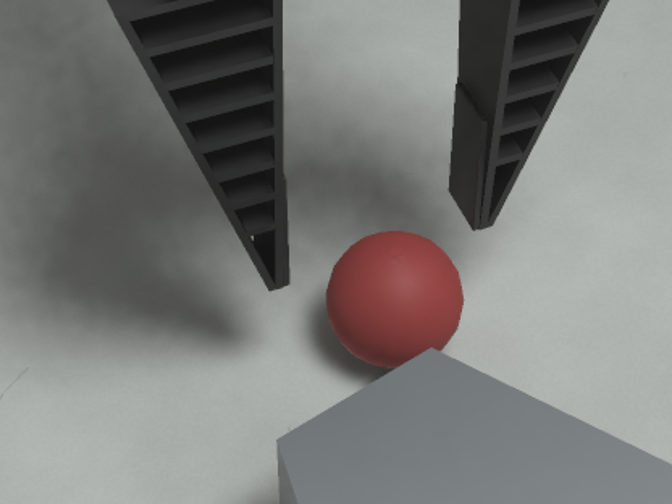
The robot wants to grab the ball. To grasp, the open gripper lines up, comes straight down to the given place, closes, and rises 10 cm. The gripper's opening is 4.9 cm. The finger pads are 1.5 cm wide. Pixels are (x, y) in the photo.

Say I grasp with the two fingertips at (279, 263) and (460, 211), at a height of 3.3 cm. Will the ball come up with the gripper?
No
